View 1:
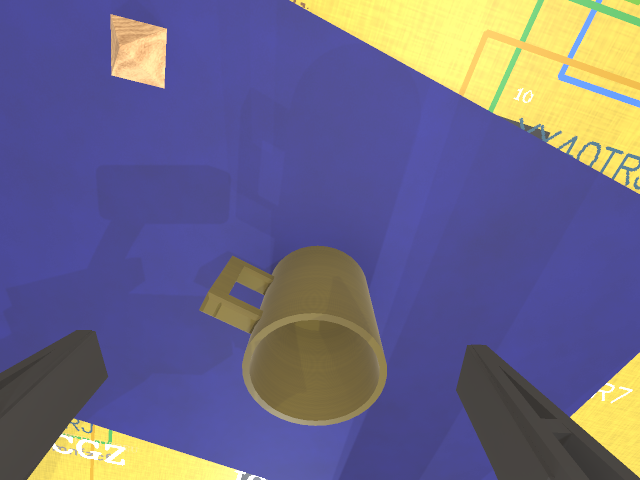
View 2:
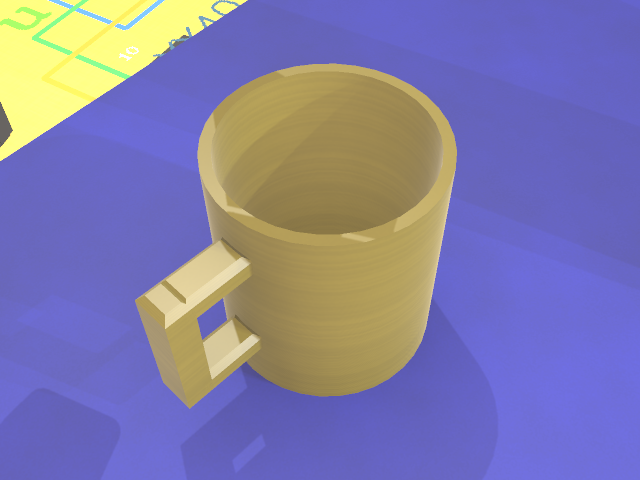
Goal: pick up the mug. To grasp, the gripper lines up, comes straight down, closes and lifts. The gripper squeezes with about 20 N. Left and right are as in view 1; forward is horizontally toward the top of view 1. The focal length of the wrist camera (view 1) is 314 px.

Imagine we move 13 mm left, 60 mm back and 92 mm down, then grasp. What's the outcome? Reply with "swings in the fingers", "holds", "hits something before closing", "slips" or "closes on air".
hits something before closing

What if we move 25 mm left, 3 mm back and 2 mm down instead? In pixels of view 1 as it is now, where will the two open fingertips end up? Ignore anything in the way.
(24, 358) and (368, 371)

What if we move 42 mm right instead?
(252, 356) and (614, 369)

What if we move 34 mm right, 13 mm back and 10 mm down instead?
(238, 365) and (549, 376)
